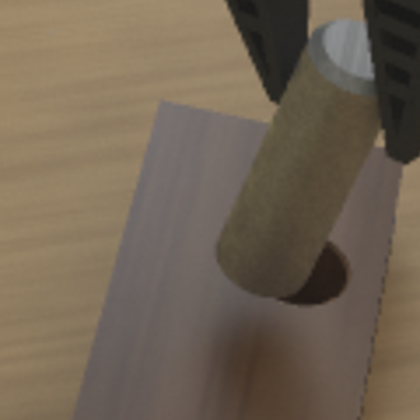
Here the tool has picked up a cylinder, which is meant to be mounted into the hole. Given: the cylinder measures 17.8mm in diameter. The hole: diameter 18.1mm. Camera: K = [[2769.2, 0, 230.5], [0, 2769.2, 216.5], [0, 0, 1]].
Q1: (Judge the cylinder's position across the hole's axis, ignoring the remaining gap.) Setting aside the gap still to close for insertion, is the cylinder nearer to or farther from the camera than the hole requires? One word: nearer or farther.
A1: nearer

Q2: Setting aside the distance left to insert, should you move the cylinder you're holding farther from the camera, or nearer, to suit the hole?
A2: Farther

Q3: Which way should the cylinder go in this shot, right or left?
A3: It should go right.

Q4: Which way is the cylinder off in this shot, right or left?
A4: It's off to the left.

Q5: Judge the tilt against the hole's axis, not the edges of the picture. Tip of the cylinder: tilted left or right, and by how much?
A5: Left by 10°
